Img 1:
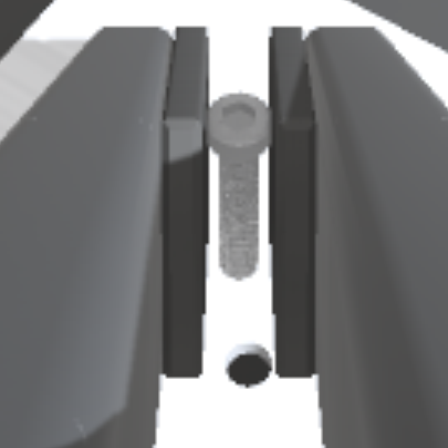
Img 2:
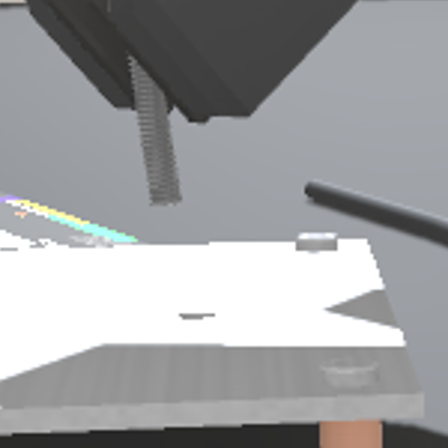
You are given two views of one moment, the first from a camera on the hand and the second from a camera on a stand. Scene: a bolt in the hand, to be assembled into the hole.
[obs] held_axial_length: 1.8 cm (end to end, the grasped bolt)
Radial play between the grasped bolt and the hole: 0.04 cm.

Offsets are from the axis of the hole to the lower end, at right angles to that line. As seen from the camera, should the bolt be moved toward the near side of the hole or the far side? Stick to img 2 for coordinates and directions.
far

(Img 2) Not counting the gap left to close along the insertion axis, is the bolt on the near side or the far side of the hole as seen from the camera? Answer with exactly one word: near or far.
near

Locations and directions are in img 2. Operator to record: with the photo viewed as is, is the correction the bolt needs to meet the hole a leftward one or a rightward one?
Rightward

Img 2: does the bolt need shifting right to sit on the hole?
yes

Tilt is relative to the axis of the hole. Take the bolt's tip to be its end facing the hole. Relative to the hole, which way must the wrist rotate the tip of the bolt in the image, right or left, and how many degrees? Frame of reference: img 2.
Left, 6 degrees
